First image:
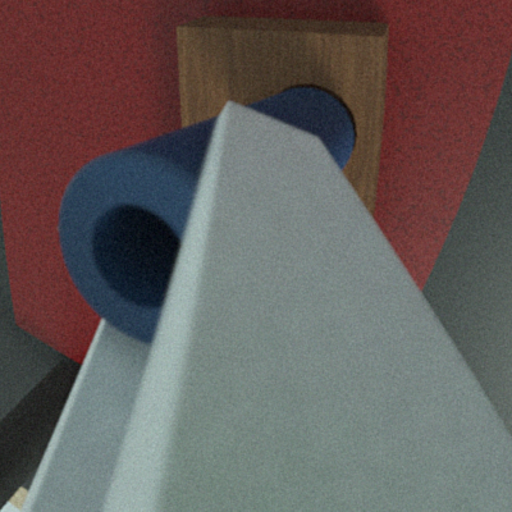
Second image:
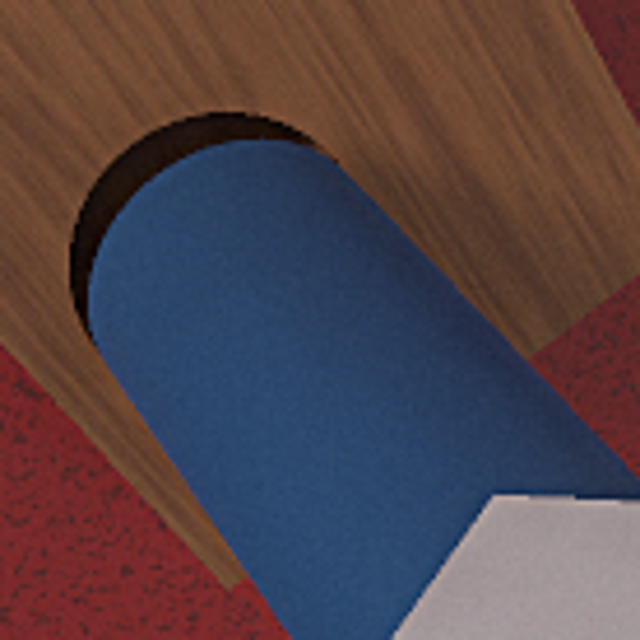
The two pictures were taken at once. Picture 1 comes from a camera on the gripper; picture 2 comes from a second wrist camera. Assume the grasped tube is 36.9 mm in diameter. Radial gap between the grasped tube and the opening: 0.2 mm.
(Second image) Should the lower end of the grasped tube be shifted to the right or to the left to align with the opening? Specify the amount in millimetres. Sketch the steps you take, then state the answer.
Tip at x=239, y=283, opening at x=224, y=263
Gap along the axis ≈ 6.6 mm
Pushed straight in, it lands at x=224, y=263
Its miss has a component of 0.1 px to the left
Scale that way ≈ 8.13 px/mm
Offset = 0.1 / 8.13 = 0.0 mm
Final answer: 0.0 mm
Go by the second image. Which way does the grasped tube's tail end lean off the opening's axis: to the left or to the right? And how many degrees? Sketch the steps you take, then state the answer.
Tip at x=239, y=283
50 mm back along its center line: x=431, y=521
If it were straight, that would be at x=380, y=464
The difference has a component of 50.2 px to the right
At about 9.6 px/mm, that's 50.2 / 9.6 = 5.2 mm
Its tail end leans asin(5.2 / 50) = 6° that way, so its tip points to the left
Final answer: Right, 6 degrees
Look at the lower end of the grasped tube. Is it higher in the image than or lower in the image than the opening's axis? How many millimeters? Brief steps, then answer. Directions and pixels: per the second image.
Tip at x=239, y=283, opening at x=224, y=263
Gap along the axis ≈ 6.6 mm
Pushed straight in, it lands at x=224, y=263
Its miss has a component of 0.0 px toward the top of the picture
Scale that way ≈ 7.77 px/mm
Offset = 0.0 / 7.77 = 0.0 mm
Final answer: 0.0 mm
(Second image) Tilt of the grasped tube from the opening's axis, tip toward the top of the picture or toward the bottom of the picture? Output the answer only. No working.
Up
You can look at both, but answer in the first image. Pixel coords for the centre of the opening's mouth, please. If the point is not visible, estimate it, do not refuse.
x=308, y=130
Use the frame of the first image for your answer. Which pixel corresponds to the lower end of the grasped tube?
x=304, y=137
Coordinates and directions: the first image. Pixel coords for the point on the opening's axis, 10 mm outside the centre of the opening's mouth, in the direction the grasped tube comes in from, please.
x=302, y=140
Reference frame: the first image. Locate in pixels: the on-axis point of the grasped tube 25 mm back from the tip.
x=285, y=151
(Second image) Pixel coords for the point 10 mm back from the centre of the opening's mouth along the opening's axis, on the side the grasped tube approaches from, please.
x=247, y=293
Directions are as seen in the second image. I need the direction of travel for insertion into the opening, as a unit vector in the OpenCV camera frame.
[-0.44, -0.48, 0.76]
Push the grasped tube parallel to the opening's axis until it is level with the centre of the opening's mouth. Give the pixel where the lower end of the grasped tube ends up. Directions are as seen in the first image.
x=308, y=130
